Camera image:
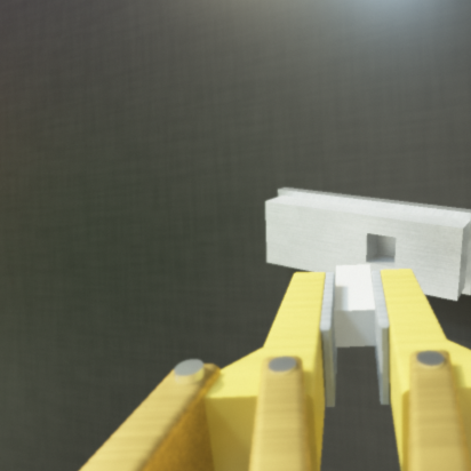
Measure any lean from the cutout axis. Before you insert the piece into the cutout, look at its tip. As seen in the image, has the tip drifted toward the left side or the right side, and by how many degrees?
The left side, 26 degrees
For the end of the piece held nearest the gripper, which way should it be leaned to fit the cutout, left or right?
left
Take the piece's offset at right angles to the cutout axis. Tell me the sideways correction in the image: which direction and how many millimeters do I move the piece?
Left, 2.7 mm
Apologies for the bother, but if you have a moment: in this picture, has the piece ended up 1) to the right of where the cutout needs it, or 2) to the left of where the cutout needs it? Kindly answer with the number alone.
1
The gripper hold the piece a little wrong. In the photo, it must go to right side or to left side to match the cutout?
Left side
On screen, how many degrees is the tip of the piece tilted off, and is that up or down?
2°, up
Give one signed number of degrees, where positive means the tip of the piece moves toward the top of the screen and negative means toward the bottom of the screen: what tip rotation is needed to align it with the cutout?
-2
